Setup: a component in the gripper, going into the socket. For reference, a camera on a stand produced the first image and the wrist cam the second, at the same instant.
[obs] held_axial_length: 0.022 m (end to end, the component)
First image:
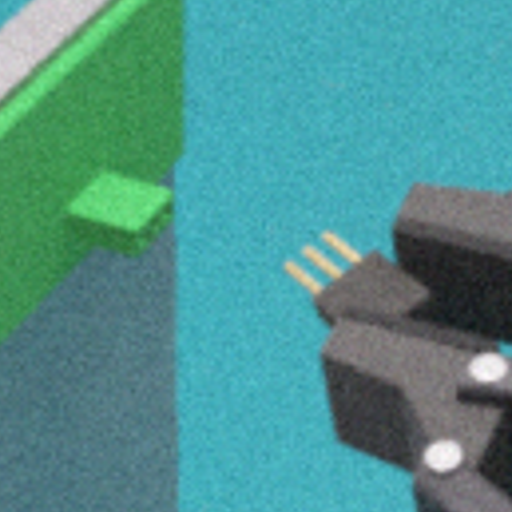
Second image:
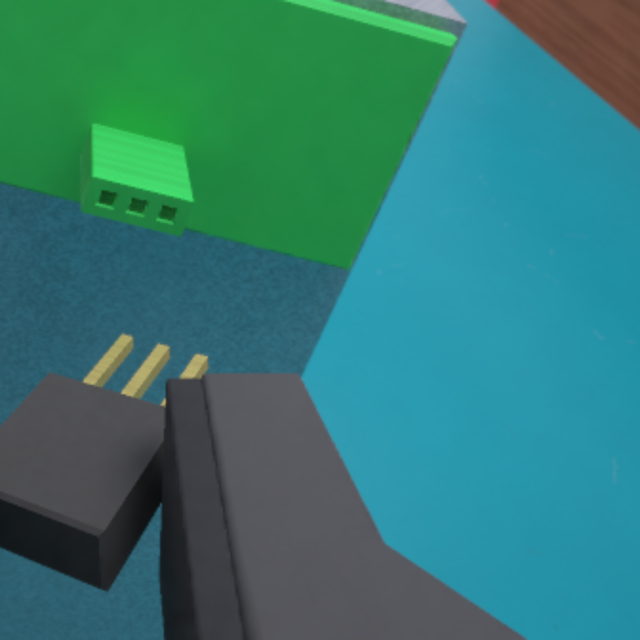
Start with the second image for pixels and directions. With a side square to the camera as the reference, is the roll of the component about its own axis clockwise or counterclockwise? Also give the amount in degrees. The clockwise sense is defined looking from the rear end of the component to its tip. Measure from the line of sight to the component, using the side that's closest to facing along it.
counterclockwise, 33 deg
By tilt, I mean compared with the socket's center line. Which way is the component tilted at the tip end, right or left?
Right
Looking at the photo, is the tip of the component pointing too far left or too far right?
It's pointing too far right.
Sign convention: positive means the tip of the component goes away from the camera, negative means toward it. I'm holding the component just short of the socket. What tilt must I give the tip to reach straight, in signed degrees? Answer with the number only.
-11
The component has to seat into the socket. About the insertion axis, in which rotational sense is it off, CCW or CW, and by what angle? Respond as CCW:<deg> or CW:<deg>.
CCW:22
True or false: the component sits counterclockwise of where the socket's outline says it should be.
True.
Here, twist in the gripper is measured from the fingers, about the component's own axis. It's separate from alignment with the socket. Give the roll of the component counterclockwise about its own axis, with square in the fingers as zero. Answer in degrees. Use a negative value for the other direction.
4
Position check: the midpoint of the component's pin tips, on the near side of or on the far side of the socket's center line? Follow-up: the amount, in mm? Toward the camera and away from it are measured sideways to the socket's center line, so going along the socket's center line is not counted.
near side, 1.6 mm
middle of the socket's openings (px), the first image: (155, 224)
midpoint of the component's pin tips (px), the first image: (307, 251)
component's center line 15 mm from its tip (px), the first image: (370, 303)
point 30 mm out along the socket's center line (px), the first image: (347, 276)
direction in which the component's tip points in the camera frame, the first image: [-0.56, -0.40, 0.72]
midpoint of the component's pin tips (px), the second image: (164, 350)
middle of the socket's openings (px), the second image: (137, 207)
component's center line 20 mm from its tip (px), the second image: (45, 509)
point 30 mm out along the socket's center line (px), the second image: (157, 426)
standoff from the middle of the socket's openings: 23.6 mm
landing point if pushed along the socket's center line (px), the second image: (146, 193)
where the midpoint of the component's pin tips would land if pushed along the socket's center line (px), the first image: (157, 211)
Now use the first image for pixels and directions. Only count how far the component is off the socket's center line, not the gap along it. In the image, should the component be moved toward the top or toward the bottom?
Bottom
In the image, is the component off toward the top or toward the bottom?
Top
